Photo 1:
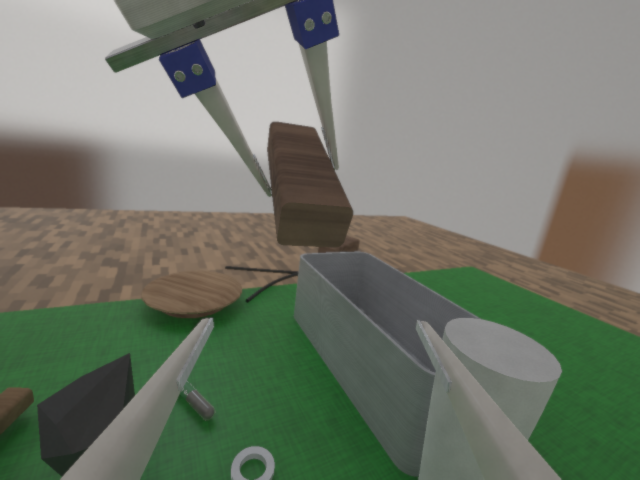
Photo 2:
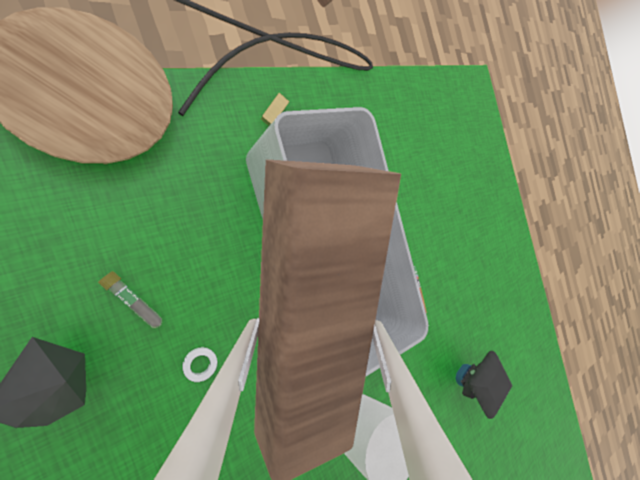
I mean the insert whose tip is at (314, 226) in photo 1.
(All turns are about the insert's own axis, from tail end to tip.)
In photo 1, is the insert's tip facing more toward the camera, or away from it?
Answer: Toward
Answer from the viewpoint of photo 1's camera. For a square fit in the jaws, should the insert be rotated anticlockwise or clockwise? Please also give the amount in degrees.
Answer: 28° anticlockwise
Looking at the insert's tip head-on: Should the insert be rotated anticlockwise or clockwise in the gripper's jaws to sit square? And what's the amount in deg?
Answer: 28° anticlockwise
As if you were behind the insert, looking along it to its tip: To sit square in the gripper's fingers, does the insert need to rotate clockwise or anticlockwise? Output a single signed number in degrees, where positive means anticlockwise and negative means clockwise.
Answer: -28
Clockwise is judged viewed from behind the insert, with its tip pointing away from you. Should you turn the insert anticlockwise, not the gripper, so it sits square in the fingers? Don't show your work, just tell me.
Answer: No
